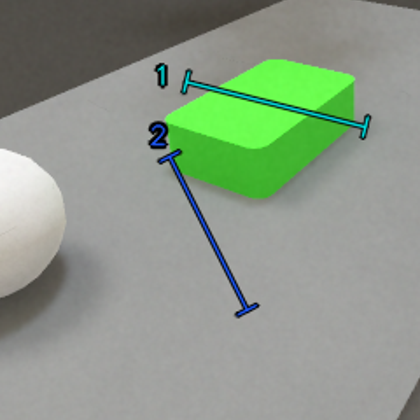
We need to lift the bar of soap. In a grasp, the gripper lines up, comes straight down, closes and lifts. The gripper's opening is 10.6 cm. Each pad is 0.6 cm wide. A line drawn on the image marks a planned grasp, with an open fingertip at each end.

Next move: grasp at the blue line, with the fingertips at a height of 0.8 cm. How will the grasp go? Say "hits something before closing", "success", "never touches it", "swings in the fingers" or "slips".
hits something before closing
